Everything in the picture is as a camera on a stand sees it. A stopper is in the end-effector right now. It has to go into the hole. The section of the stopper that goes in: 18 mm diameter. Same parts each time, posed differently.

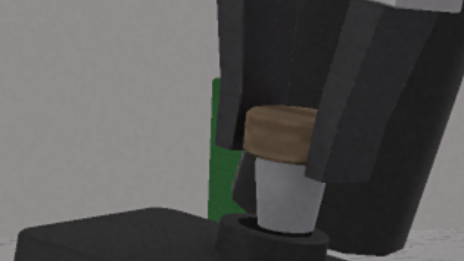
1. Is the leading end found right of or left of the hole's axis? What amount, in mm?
2.6 mm right
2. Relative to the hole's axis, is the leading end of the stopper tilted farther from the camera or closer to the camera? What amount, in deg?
1° farther
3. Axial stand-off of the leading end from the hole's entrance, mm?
0.7 mm

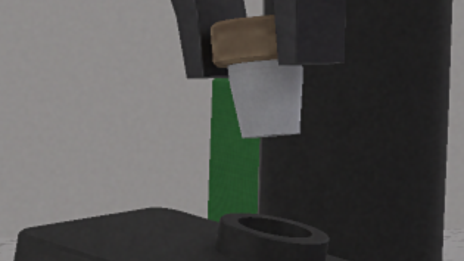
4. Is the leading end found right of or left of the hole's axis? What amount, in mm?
5.3 mm left
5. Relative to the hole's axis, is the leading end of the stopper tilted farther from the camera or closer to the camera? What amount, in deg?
11° closer
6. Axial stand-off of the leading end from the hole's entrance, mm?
23.4 mm

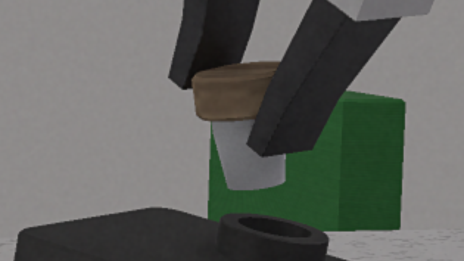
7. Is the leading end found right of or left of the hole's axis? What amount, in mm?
6.5 mm left
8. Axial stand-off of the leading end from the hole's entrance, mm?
11.4 mm
